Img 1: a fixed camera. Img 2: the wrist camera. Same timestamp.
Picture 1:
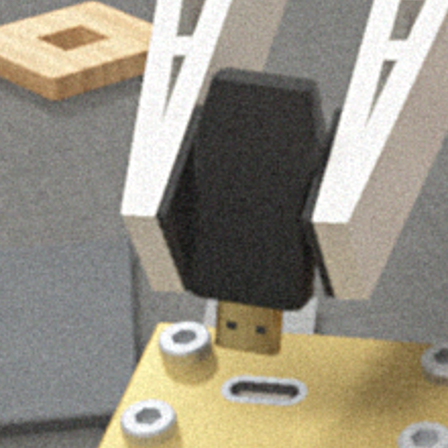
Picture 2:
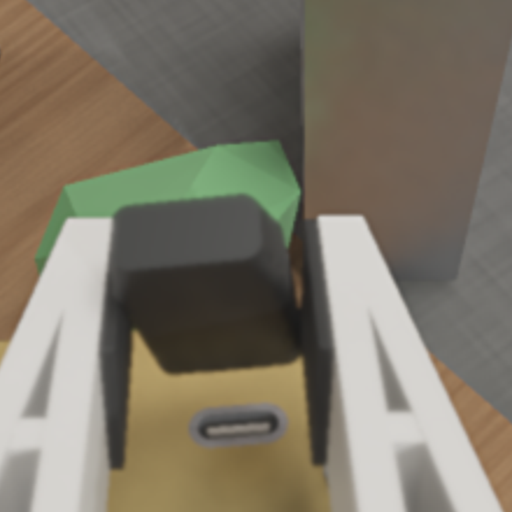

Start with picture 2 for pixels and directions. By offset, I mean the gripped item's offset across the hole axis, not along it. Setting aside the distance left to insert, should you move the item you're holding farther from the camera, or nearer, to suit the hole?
Nearer
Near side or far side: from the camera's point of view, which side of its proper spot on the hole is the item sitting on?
Far side
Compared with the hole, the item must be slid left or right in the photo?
Left
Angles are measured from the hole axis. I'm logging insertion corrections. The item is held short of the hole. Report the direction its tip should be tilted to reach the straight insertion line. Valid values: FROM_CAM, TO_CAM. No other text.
TO_CAM
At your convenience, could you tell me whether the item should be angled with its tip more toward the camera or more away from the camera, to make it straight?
Toward
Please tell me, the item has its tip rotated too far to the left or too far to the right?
Too far to the right.
